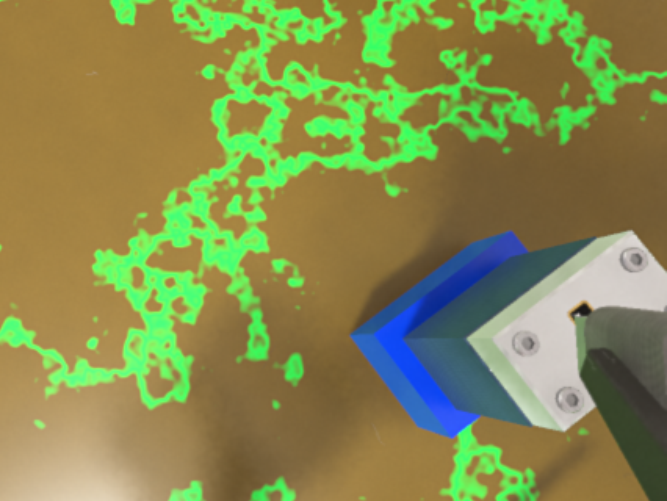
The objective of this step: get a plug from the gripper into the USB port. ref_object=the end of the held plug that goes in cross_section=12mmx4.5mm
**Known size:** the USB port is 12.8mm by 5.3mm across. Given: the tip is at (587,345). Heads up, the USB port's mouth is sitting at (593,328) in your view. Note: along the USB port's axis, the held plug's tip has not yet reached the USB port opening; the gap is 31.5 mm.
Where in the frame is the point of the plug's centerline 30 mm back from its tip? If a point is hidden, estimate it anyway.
(660,364)
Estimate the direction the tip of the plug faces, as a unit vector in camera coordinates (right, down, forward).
[0.15, 0.07, 0.99]
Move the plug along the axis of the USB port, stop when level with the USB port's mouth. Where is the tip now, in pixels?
(515,344)
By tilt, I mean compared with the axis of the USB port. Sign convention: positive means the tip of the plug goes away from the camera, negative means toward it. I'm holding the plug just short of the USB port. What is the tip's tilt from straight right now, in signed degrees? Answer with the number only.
9
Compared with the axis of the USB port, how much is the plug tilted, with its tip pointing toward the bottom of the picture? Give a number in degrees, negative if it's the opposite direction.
-5
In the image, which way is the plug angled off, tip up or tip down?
Tip up
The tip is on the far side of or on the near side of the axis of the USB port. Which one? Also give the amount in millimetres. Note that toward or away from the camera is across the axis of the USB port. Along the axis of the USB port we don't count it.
Near side, 19.6 mm
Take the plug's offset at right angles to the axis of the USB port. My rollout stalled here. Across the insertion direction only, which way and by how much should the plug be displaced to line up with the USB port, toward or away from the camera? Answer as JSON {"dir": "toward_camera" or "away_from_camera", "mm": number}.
{"dir": "away_from_camera", "mm": 19.6}
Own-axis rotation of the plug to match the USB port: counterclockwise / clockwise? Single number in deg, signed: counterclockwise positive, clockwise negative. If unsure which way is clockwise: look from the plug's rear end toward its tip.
34
